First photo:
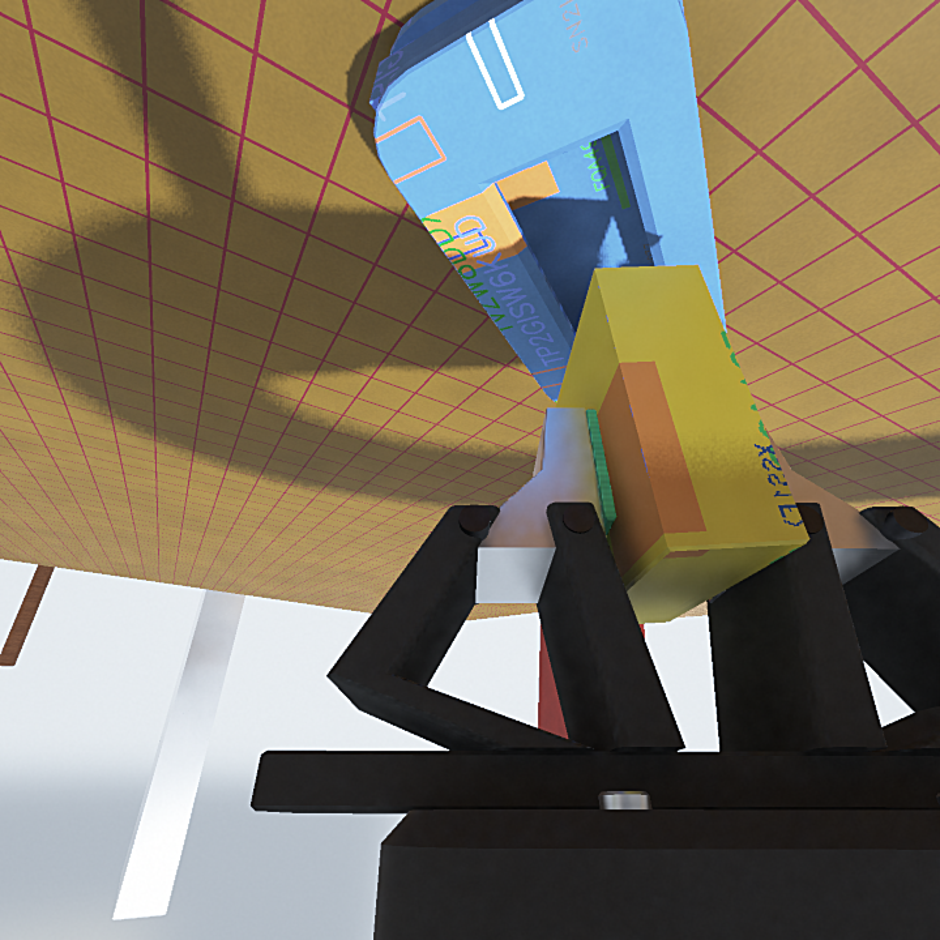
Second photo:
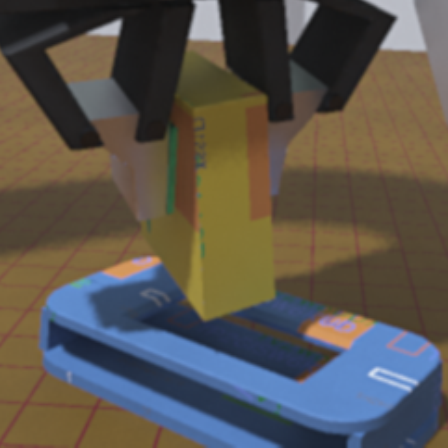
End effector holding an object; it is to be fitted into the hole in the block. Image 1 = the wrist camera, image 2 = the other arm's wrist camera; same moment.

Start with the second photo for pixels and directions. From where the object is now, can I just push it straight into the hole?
No. Swing the object's rear end 6° to the right and 8° away from the viewer, pivoting on its leading end. Roll it 29° anticlockwise, as seen from its rear end. Shift the object 10 mm to the right and 8 mm toward the viewer. Then push it straight in.

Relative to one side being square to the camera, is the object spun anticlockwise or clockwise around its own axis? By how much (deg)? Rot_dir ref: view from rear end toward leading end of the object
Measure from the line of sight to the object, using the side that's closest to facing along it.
20° anticlockwise
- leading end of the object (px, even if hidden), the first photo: [609, 358]
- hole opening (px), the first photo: [596, 272]
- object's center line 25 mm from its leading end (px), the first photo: [635, 460]
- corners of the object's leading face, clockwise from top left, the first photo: [596, 268], [694, 265], [619, 418], [552, 421]
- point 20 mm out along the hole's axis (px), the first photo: [598, 354]
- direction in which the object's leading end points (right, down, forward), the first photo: [-0.06, -0.88, 0.48]
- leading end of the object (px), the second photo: [203, 265]
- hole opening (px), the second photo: [237, 328]
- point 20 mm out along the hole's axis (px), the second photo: [241, 247]
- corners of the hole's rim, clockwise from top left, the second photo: [131, 314], [186, 288], [348, 343], [300, 377]
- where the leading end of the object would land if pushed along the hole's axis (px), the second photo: [200, 313]
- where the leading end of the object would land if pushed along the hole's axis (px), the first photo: [608, 312]
